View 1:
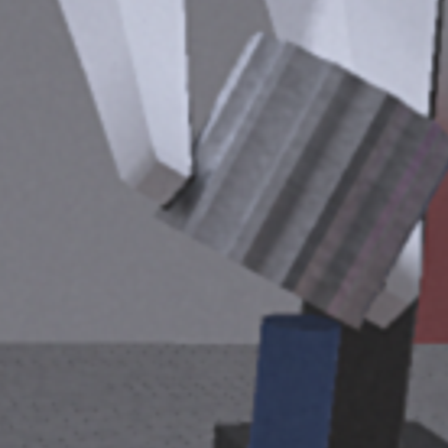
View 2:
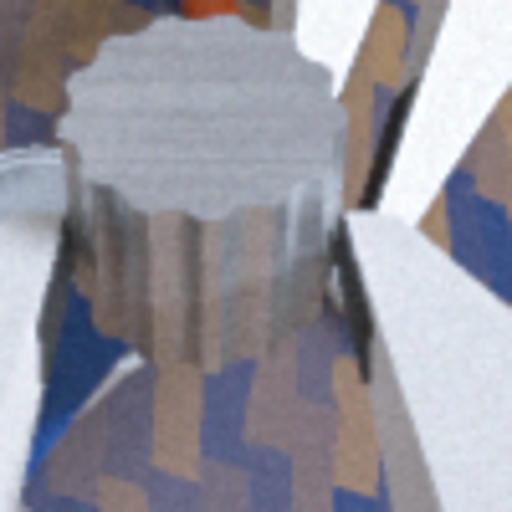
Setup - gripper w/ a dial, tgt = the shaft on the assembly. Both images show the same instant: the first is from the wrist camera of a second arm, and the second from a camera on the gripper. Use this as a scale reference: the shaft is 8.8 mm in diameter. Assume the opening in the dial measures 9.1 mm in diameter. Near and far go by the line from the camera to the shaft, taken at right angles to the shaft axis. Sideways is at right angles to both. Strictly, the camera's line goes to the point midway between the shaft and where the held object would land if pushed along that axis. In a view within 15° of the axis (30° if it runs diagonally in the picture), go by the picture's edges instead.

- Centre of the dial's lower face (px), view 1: (256, 273)
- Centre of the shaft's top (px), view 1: (300, 322)
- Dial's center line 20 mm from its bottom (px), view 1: (348, 107)
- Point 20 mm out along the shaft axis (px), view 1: (319, 140)
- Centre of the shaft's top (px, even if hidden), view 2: (122, 286)
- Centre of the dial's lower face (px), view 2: (203, 266)
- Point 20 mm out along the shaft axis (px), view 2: (210, 166)
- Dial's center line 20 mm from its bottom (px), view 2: (203, 125)
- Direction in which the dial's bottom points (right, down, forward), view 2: [0.00, 0.66, 0.75]
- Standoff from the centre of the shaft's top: 5.6 mm
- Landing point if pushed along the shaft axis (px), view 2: (179, 297)
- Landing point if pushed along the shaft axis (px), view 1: (251, 323)
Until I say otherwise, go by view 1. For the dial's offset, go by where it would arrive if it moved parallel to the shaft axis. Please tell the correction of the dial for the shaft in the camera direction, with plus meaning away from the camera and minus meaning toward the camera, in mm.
+3.3 mm
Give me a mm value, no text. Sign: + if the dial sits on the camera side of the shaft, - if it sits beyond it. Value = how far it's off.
3.3
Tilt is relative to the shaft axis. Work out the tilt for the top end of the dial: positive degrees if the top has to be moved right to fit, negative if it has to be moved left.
-24°
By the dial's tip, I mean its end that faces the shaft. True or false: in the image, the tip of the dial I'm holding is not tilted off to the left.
False
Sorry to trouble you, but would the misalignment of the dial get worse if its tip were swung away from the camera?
No
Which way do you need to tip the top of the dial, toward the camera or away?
toward
